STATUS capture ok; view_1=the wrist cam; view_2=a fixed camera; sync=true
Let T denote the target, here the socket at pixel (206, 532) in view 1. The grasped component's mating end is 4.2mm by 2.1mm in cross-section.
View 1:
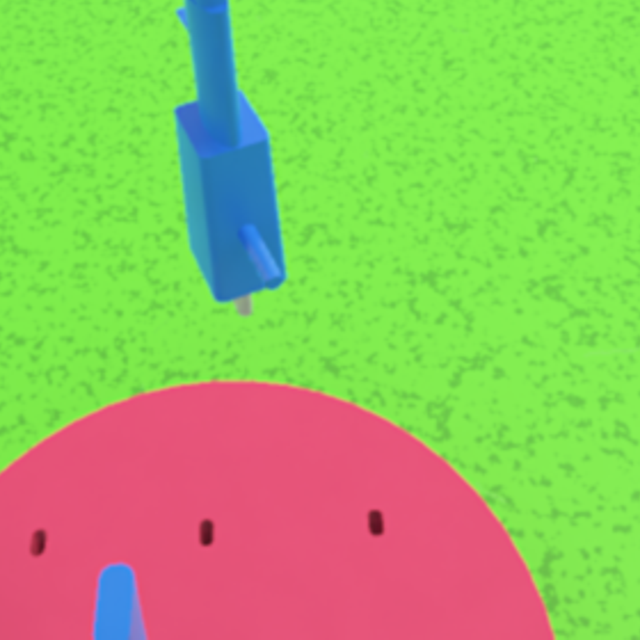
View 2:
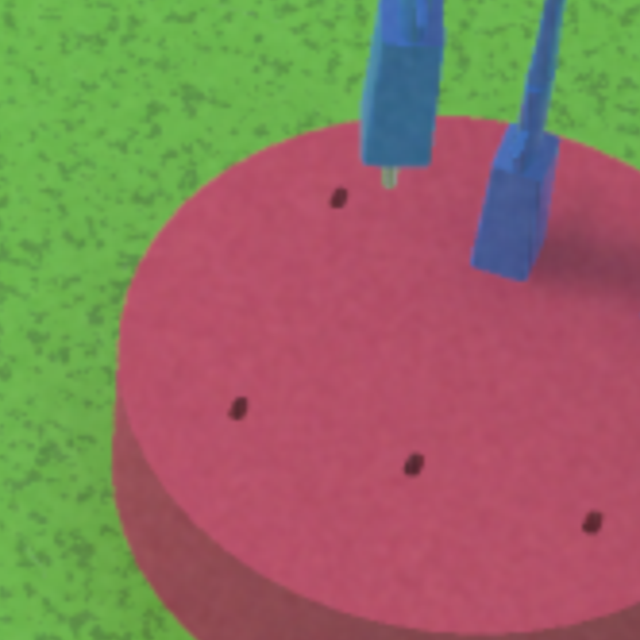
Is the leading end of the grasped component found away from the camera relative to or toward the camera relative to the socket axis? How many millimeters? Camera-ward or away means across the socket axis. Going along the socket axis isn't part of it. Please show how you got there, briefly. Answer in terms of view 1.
View 1: lower end at (242, 305), socket at (206, 532)
View 2: lower end at (388, 178), socket at (414, 464)
Let g be the gap along the axis, d the offset away from view 1's camera, and s the offset to the right in view 1
s ≈ 10.4 mm
In view 1 it looks 25.9 mm out along the axis: 0.5 g + 0.87 d - 0.05 s = 25.9
In view 2 it looks 39.3 mm out along the axis: 0.62 g - 0.78 d + 0.04 s = 39.3
Solving: g = 58.6 mm, d = -3.3 mm
So: 3.3 mm toward

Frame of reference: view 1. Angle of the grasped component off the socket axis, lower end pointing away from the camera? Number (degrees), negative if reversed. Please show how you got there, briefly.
Lower end at (242, 305)
30 mm back along its center line: (221, 133)
If it were straight, that would be at (221, 133)
The difference has a component of 0.0 px away from the camera
At about 5.59 px/mm, that's 0.0 / 5.59 = 0.0 mm
Its top leans asin(0.0 / 30) = 0° that way
So: 0

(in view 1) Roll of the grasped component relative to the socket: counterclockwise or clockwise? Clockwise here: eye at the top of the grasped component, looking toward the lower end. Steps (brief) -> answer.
Across its lower end, its midline runs from (235, 308) to (249, 303)
Matched to the socket, that would run from (234, 306) to (250, 305)
So it's rolled about 20° counterclockwise
So: Counterclockwise
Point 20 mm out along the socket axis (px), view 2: (428, 382)
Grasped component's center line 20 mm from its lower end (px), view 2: (403, 79)
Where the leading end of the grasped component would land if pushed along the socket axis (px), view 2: (351, 436)
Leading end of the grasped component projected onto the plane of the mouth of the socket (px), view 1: (270, 537)
